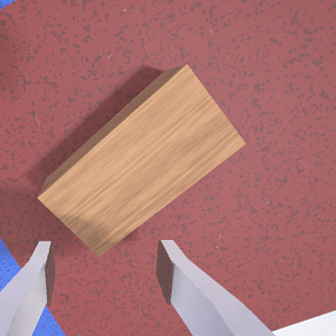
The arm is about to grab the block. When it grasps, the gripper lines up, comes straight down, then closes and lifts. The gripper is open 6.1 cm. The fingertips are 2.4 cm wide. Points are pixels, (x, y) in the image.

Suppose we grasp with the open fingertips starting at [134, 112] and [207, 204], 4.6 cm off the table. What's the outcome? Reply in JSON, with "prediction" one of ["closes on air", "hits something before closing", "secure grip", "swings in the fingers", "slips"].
{"prediction": "closes on air"}
